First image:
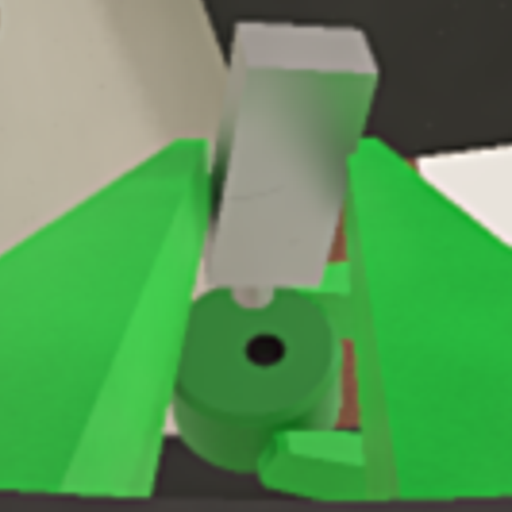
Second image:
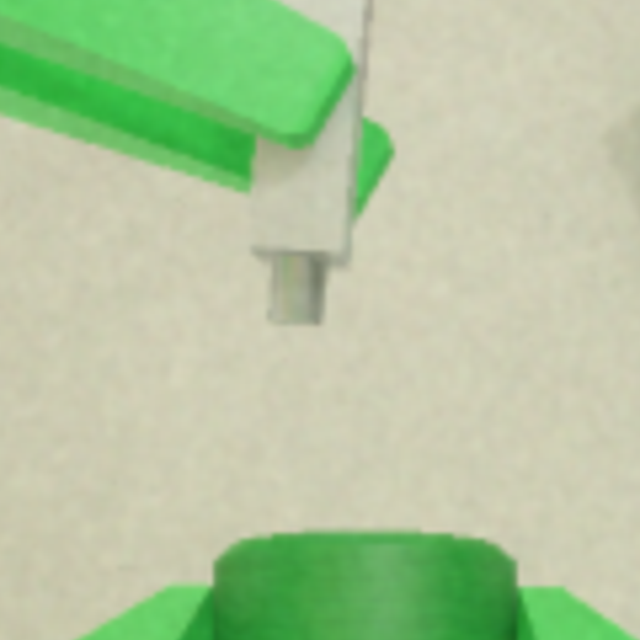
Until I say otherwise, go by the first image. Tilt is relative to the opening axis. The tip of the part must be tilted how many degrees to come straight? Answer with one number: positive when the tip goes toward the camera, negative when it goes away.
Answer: -6°
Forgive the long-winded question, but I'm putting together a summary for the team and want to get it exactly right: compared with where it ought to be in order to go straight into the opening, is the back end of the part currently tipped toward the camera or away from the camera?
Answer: Away
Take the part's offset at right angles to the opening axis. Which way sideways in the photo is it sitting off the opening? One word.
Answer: left
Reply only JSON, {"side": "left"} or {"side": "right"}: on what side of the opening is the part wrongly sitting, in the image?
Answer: {"side": "left"}
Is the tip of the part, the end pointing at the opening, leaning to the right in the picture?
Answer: No
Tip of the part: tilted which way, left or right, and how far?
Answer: 11° to the left
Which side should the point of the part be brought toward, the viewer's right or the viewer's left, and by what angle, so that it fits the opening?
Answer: The viewer's right, 11°
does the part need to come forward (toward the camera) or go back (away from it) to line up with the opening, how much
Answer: back, 8 mm
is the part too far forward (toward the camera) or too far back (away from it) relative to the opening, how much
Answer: too far forward, 8 mm
